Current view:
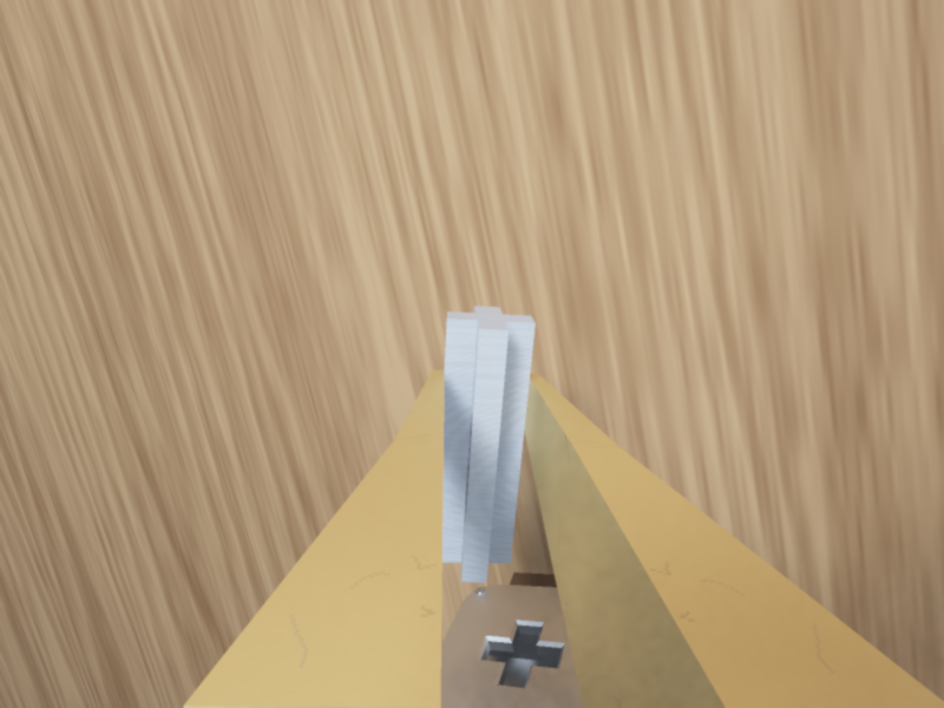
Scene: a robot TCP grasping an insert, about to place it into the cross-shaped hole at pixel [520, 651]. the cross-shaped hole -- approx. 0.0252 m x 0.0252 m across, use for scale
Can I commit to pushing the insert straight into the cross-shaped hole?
No. Swing the insert's rear end 13.2° to the left and 9.3° away from the viewer, pivoting on its tip. Roll it 21.0° clockwise, as seen from its rear end. Move the insert 9.3 mm to the right and 11.8 mm toward the viewer. Then push it straight in.
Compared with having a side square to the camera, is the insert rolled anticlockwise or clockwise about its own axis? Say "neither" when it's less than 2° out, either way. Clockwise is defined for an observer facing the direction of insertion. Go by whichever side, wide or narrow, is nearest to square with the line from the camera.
Anticlockwise
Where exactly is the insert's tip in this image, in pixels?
[472, 554]
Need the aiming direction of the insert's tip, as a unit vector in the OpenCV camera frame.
[-0.06, 0.95, 0.31]
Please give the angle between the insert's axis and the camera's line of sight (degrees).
49.8°
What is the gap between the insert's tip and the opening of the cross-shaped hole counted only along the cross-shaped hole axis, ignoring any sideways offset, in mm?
29.8 mm
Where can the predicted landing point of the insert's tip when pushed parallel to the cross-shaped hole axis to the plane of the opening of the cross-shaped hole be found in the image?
[488, 631]
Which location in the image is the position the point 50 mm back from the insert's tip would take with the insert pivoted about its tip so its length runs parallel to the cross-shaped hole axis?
[443, 413]
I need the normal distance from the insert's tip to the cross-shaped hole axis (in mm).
15.0 mm
